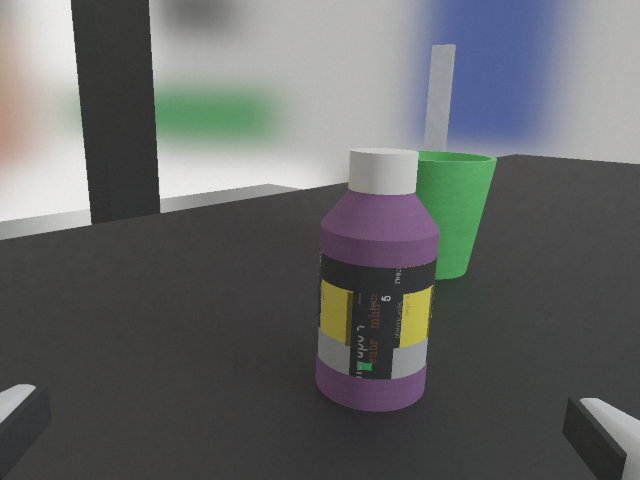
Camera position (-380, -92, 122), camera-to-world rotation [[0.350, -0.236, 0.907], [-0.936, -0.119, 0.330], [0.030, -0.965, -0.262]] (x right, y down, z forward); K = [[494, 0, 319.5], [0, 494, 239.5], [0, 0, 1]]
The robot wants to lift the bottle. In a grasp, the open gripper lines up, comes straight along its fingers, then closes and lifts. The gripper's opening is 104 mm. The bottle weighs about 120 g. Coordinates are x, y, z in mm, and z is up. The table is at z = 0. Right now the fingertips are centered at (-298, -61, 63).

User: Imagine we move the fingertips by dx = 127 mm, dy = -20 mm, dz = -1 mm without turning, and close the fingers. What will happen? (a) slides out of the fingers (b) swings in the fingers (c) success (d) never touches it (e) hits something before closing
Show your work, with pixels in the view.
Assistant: Open fingertips: (341, 255) and (586, 261)
Their height above the table: 62 mm
Way in: a finger hits the bottle at (340, 272).
Answer: e

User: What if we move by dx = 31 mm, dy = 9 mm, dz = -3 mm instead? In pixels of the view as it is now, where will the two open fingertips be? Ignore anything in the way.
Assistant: (125, 343) and (516, 353)
